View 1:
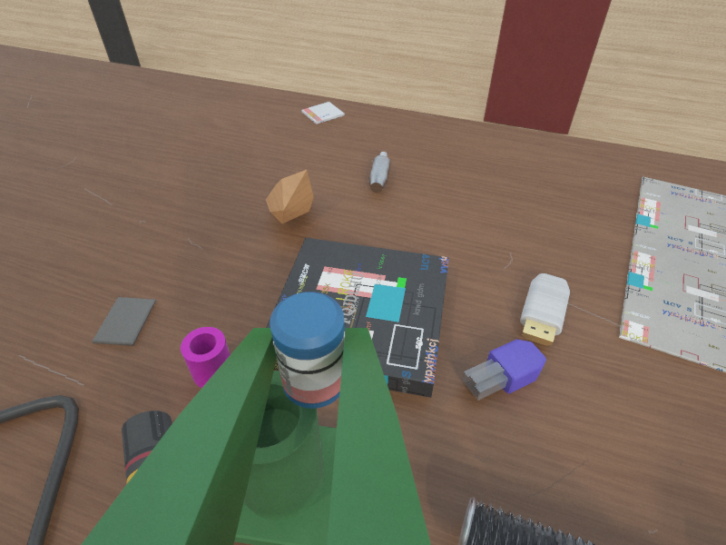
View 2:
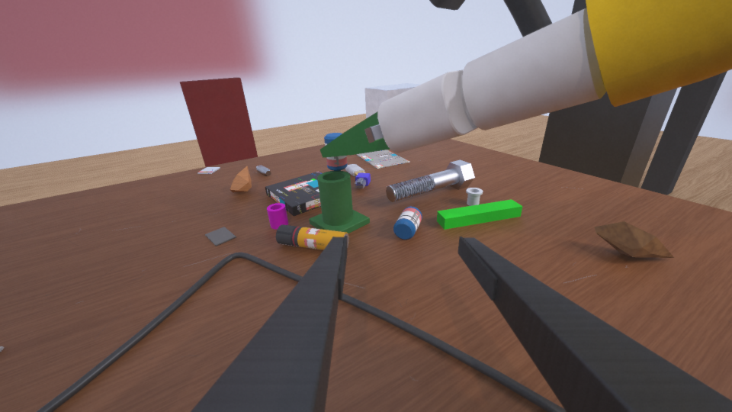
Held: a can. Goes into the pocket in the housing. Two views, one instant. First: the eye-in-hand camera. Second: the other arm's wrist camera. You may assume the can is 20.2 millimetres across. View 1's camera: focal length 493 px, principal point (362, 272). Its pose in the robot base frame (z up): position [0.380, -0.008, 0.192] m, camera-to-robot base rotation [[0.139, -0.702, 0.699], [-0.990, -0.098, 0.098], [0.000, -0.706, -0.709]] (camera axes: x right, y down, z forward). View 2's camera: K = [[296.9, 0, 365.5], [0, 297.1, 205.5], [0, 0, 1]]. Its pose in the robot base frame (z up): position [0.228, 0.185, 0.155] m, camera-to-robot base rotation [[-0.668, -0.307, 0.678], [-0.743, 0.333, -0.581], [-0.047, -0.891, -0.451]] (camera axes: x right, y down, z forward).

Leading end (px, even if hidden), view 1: (315, 383)
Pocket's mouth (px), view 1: (264, 413)
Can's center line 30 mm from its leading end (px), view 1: (307, 323)
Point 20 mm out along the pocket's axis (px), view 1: (254, 376)
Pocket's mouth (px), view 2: (333, 176)
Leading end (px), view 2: (337, 168)
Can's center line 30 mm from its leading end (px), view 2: (334, 138)
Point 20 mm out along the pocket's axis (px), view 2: (331, 156)
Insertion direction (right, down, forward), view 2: [0.05, 0.89, 0.45]
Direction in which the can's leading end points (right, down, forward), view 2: [0.05, 0.89, 0.45]
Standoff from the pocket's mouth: 1.8 mm
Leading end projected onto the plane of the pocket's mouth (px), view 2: (337, 169)
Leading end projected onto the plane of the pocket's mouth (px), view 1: (315, 386)

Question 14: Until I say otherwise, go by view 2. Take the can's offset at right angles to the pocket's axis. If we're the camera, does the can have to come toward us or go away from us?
toward us

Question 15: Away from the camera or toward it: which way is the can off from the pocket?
away

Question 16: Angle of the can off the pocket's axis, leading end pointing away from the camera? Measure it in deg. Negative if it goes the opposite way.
0

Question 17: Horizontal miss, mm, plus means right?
4.5 mm

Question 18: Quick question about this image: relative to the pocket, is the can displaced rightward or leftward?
It's displaced rightward.
